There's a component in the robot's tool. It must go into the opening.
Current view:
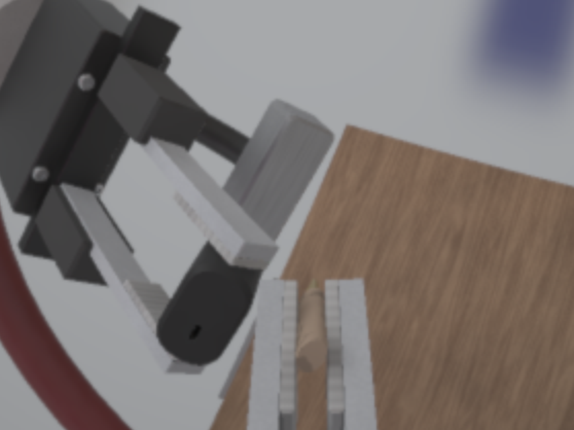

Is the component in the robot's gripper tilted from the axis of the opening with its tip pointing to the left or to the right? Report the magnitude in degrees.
1 degree left
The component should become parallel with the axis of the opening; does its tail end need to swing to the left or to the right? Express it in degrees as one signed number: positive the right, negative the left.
-1
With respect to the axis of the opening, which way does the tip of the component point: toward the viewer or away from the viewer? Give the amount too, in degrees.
6 degrees away
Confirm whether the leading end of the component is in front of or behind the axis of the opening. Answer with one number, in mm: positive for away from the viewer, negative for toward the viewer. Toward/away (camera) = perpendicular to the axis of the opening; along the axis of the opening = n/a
-19.4
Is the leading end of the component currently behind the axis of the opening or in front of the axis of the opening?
In front
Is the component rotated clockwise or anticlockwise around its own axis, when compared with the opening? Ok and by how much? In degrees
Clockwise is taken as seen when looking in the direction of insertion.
Hard to tell from this view: somewhere between 14 degrees clockwise and 18 degrees anticlockwise. A closer look or another angle would help.
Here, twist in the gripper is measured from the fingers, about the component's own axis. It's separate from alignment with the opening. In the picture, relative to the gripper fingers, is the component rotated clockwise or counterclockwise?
It's rotated clockwise.
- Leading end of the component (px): (311, 287)
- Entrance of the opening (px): (195, 332)
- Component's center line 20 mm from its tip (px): (311, 319)
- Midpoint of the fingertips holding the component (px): (311, 299)
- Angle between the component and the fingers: 28 degrees
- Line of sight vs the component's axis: 17 degrees
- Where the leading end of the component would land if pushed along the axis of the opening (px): (311, 283)
